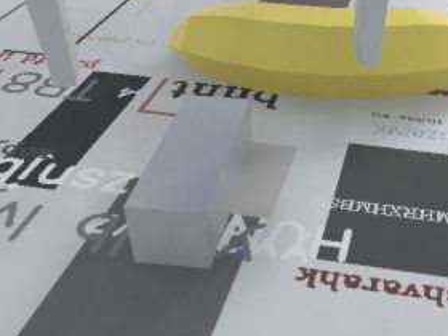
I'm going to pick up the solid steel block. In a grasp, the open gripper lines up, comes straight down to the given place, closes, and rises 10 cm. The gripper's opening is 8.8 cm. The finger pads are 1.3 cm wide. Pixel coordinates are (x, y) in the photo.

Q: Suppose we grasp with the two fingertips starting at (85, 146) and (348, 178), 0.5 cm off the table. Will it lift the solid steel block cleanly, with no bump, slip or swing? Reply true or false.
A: true
